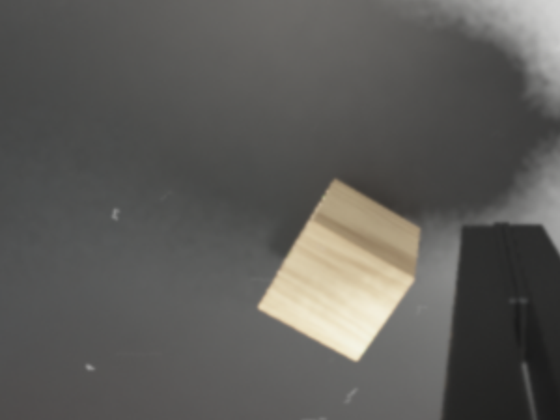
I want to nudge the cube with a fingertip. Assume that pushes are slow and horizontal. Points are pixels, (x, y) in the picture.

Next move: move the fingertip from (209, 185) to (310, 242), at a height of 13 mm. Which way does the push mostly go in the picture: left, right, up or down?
right

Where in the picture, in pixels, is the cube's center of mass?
(345, 265)

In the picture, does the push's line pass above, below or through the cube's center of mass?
Through it

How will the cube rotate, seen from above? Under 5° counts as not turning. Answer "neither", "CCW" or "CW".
neither
